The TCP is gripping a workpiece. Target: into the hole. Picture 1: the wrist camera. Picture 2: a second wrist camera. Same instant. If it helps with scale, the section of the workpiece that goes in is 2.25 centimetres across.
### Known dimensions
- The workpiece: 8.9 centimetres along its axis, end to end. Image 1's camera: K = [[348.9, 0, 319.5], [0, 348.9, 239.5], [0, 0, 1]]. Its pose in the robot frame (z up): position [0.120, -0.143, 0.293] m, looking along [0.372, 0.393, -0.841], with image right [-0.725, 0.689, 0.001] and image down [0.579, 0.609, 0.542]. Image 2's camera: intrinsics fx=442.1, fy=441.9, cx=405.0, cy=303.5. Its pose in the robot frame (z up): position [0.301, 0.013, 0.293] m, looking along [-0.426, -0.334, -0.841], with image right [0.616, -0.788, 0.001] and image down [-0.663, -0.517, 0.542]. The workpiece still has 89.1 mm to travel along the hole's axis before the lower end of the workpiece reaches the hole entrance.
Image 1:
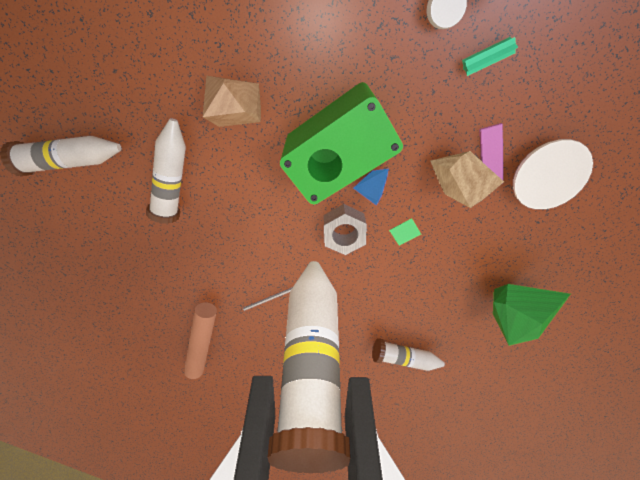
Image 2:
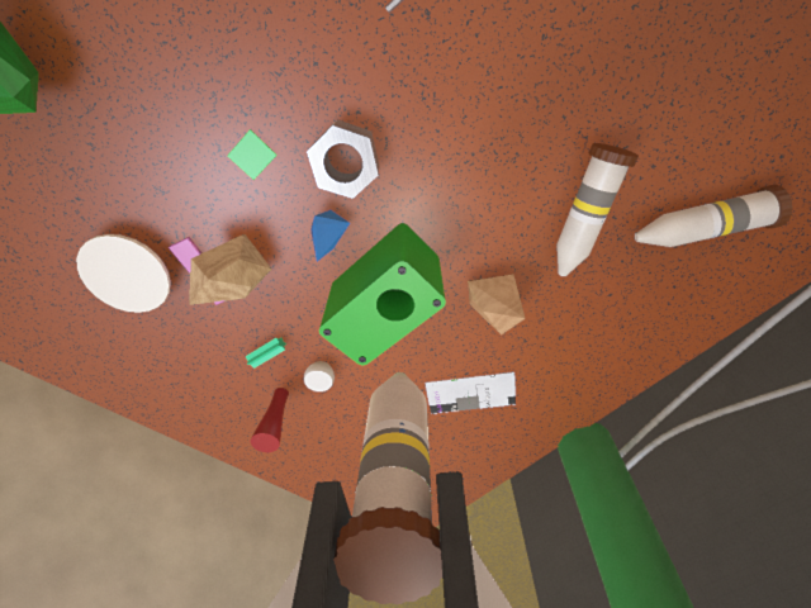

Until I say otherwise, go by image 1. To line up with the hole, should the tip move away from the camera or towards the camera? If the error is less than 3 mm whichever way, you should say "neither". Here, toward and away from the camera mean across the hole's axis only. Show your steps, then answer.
Image 1: tip at [314, 264], hole at [325, 166]
Image 2: tip at [399, 377], hole at [395, 305]
Let g be the gap along the axis, d the offset away from image 1's camera, and s the offset to the right in image 1
s ≈ -6.8 mm
In image 1 it looks 49.7 mm out along the axis: 0.36 g + 0.93 d + 0.04 s = 49.7
In image 2 it looks 31.4 mm out along the axis: 0.54 g - 0.82 d + 0.16 s = 31.4
Solving: g = 89.3 mm, d = 19.2 mm
Final answer: towards
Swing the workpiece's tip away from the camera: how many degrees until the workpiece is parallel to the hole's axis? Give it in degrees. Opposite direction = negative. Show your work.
Tip at [314, 264]
50 mm back along its center line: [311, 354]
If it were straight, that would be at [312, 341]
The difference has a component of 14.9 px away from the camera
At about 1.67 px/mm, that's 14.9 / 1.67 = 8.9 mm
Its tail end leans asin(8.9 / 50) = 10° that way, so its tip points towards the camera
Final answer: 10
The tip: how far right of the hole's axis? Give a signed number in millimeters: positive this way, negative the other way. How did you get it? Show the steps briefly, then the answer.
Tip at [314, 264], hole at [325, 166]
Gap along the axis ≈ 89.1 mm
Pushed straight in, it lands at [315, 191]
Its miss has a component of 9.5 px left
Scale that way ≈ 1.4 px/mm
Offset = 9.5 / 1.4 = 6.8 mm
Final answer: -6.8
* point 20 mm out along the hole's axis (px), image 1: [325, 177]
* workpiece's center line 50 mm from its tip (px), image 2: [395, 458]
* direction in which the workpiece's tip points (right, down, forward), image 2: [0.02, -0.38, 0.92]
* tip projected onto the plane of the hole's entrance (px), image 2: [401, 277]
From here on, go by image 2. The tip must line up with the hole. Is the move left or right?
left
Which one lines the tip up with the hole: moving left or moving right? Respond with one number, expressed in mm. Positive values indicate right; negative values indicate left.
-3.1
